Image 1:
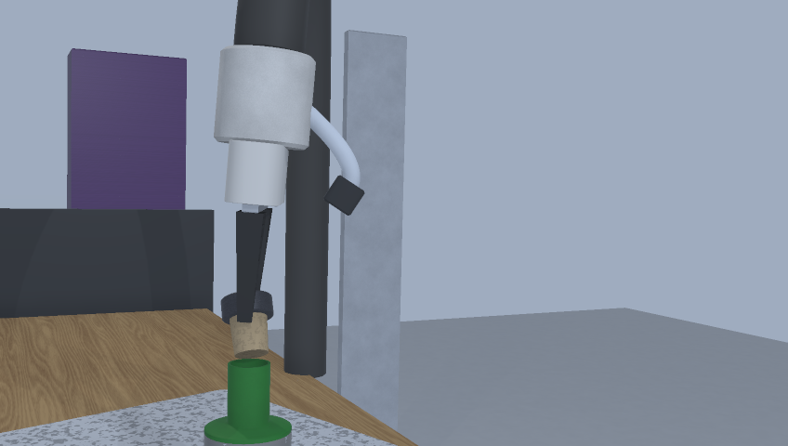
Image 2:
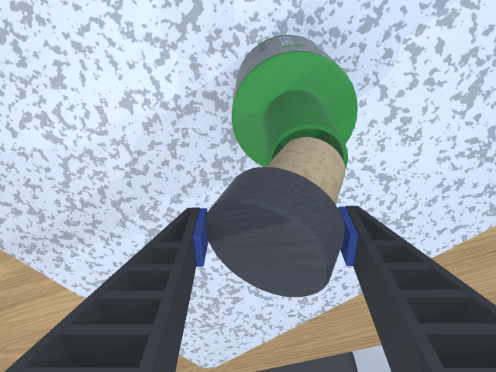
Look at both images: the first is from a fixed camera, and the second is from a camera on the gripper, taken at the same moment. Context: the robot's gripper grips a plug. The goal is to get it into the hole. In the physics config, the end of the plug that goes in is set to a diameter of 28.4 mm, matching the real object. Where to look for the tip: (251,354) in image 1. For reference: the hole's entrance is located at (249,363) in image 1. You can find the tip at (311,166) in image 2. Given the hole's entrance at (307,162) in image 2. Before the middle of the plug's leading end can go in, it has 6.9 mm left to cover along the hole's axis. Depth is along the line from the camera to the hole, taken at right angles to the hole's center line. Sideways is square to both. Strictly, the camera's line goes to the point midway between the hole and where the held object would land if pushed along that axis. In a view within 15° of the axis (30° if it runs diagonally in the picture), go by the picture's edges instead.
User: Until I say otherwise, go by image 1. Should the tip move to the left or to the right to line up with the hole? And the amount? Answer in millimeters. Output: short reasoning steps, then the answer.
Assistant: Tip at (251,354), hole at (249,363)
Gap along the axis ≈ 6.9 mm
Pushed straight in, it lands at (251,363)
Its miss has a component of 2.2 px to the right
Scale that way ≈ 1.33 px/mm
Offset = 2.2 / 1.33 = 1.7 mm
Answer: 1.7 mm left

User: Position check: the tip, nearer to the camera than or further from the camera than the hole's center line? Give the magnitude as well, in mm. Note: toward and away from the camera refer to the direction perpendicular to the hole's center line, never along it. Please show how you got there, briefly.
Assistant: Image 1: tip at (251,354), hole at (249,363)
Image 2: tip at (311,166), hole at (307,162)
Let g be the gap along the axis, d the offset away from image 1's camera, and s the offset to the right in image 1
s ≈ 1.7 mm
In image 1 it looks 6.6 mm out along the axis: 0.98 g + 0.22 d = 6.6
In image 2 it looks 0.9 mm across the axis (right is positive): -0.97 d + 0.24 s = 0.9
Solving: g = 6.8 mm, d = -0.5 mm
Answer: 0.5 mm nearer

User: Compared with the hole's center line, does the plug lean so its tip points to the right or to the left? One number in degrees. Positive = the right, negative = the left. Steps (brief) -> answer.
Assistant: Tip at (251,354)
20 mm back along its center line: (249,329)
If it were straight, that would be at (252,328)
The difference has a component of 2.7 px to the left
At about 1.33 px/mm, that's 2.7 / 1.33 = 2.0 mm
Its tail end leans asin(2.0 / 20) = 6° that way, so its tip points to the right
Answer: 6

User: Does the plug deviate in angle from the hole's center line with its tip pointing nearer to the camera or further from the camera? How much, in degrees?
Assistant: 27° nearer
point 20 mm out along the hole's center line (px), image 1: (249,337)
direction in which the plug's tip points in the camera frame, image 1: [0.16, 0.91, -0.37]
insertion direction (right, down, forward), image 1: [-0.02, 1.00, 0.05]
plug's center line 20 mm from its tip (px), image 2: (292,199)
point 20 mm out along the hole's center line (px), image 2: (315,189)
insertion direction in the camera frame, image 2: [0.01, -0.53, 0.85]
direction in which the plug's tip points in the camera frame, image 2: [0.44, -0.60, 0.67]
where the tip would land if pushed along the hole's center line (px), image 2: (308,158)

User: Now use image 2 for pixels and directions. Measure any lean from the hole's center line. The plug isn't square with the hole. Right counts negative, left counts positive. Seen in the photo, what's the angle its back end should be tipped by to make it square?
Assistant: -27°
